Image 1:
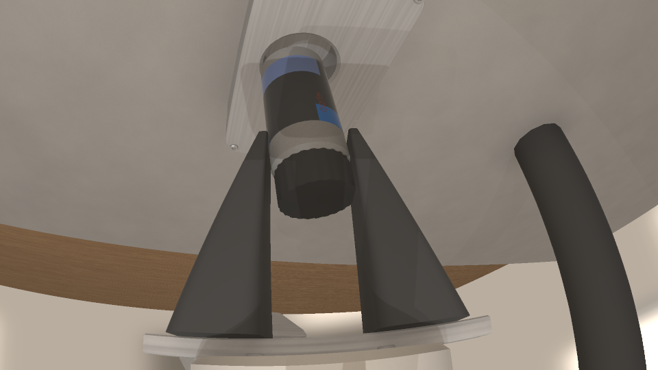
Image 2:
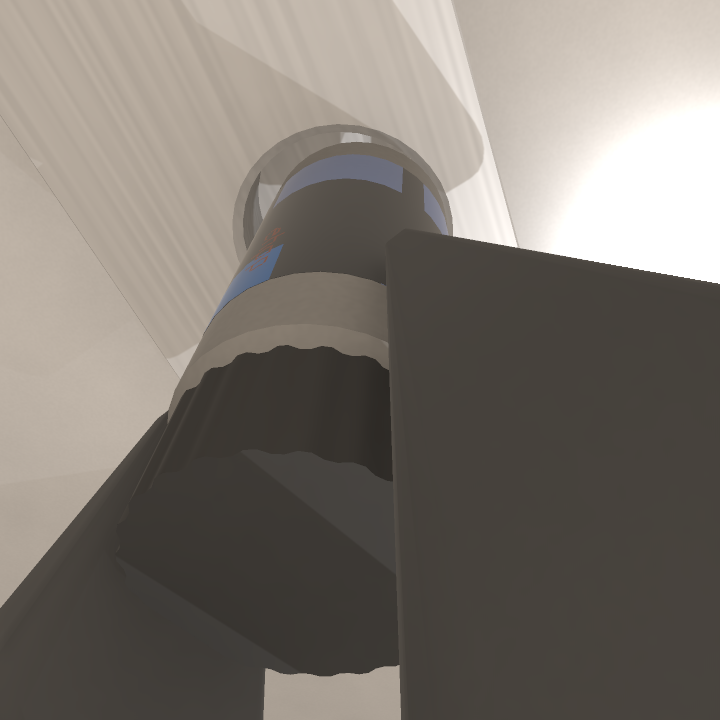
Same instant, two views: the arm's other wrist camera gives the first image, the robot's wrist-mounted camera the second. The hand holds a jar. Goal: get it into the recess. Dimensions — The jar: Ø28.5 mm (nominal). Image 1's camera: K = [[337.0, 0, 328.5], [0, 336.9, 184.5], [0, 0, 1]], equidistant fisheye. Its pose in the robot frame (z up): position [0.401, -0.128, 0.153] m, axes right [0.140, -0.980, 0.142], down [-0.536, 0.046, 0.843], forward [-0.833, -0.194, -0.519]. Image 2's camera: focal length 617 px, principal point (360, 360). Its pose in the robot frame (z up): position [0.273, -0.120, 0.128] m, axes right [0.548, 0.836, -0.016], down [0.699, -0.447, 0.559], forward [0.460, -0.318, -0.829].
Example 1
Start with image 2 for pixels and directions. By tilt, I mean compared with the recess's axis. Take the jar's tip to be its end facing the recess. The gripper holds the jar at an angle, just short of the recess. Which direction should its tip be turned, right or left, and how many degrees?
Left, 3 degrees
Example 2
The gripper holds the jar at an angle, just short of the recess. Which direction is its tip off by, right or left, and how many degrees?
Right, 3 degrees
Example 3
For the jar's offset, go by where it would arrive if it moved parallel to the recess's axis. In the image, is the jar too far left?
No
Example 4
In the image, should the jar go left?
Yes
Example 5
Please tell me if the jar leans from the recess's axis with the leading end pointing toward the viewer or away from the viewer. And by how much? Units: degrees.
Toward, 1°
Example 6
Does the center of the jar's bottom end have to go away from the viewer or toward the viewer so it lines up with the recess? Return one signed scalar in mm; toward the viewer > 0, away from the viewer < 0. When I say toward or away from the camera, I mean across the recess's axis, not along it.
-2.9
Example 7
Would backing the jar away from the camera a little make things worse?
No
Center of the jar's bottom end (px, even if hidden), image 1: (291, 68)
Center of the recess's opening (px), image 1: (300, 66)
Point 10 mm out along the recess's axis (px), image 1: (302, 80)
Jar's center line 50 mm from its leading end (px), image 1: (309, 156)
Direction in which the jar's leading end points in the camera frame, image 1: [-0.19, -0.85, 0.49]
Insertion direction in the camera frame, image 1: [-0.14, -0.84, 0.52]
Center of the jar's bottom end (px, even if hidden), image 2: (359, 225)
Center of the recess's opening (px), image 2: (342, 238)
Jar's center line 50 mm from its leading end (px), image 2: (323, 421)
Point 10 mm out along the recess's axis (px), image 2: (340, 264)
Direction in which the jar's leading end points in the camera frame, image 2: [0.07, -0.57, 0.82]
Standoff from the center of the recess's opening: 0.9 mm
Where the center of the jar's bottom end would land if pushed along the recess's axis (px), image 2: (359, 224)
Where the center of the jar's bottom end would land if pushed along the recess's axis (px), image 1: (291, 67)
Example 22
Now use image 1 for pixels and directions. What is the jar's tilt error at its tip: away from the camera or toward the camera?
The tip is off by 2° toward the camera.
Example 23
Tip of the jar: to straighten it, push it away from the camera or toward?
Away
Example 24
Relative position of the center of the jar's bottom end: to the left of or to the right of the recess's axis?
Left
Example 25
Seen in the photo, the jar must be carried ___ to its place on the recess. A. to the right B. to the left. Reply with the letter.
A
